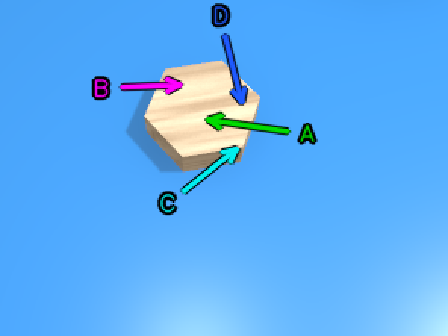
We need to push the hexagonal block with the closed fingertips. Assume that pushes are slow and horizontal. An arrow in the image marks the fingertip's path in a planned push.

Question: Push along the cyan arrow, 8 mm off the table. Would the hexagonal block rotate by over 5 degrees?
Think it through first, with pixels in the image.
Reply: The push goes from (184, 190) to (236, 149).
In the image, it goes mostly right.
The center of mass is at (202, 115).
The push's line passes below the center of mass.
Pushing right, below the center of mass, turns it counterclockwise.
Answer: Yes.
